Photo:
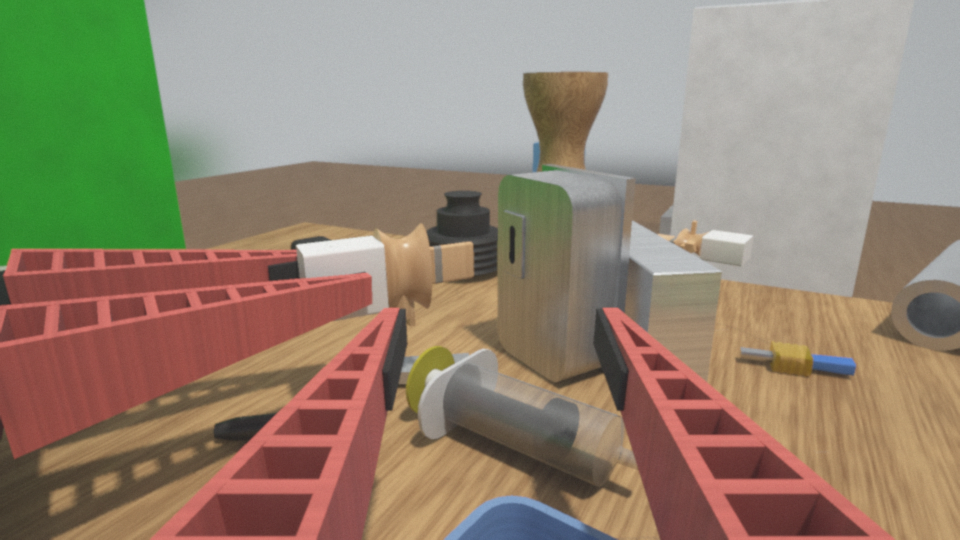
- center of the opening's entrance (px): (512, 244)
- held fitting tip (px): (472, 259)
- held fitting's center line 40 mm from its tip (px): (379, 273)
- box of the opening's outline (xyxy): [509, 224, 515, 264]
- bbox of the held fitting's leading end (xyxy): [470, 242, 473, 277]
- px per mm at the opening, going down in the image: 2.2
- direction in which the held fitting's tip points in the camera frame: [0.90, -0.14, 0.41]
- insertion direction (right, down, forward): [0.85, -0.16, 0.50]
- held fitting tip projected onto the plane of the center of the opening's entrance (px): (516, 251)
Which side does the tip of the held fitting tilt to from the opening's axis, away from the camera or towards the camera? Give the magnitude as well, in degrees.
towards, 6°
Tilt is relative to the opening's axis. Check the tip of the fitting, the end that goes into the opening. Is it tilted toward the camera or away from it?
Toward the camera
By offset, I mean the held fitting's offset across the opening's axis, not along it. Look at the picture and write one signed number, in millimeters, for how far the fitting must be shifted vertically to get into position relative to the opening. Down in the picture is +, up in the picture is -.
-3 mm
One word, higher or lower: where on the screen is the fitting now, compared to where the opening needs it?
lower
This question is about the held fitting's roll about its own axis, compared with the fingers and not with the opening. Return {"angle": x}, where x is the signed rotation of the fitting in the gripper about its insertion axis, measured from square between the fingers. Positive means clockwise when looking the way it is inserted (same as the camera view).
{"angle": -6}
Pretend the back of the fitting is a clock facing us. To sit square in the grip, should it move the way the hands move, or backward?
It should move the way the hands move, 6°.
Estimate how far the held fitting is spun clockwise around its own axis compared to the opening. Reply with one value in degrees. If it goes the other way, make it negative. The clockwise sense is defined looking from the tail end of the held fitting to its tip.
-1
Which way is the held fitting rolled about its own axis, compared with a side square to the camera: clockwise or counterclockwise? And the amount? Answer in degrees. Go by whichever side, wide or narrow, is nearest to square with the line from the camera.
clockwise, 17°
